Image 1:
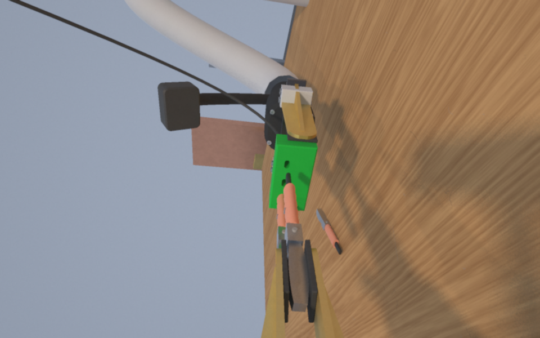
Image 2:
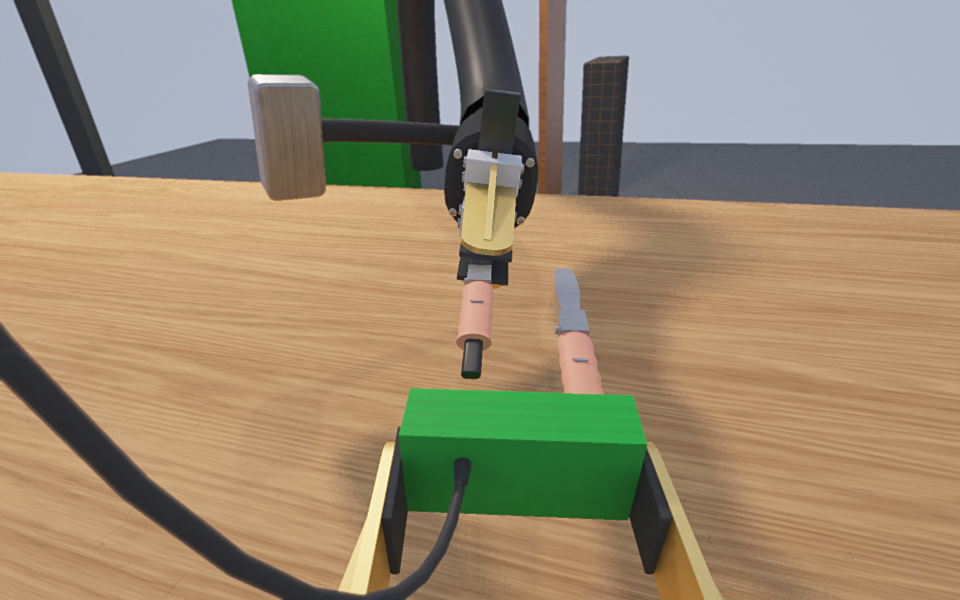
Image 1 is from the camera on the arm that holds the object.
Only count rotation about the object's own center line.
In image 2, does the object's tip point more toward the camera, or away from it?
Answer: Toward

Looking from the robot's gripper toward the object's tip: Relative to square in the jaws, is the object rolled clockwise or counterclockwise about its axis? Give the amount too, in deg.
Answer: Clockwise, 6.3 deg

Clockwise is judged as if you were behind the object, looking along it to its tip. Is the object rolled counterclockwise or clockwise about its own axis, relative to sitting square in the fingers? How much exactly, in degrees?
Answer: Clockwise, 6.3 deg

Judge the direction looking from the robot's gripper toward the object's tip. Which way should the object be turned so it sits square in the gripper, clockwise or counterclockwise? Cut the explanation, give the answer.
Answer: Counterclockwise
